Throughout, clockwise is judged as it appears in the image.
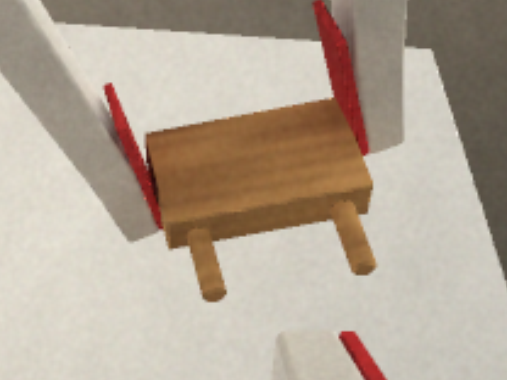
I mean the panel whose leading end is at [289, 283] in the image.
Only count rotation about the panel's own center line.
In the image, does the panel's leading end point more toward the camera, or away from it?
Toward
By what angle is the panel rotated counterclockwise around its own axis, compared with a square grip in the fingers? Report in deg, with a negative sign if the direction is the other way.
-12
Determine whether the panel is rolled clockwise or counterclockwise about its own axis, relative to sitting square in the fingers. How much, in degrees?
Clockwise, 12°
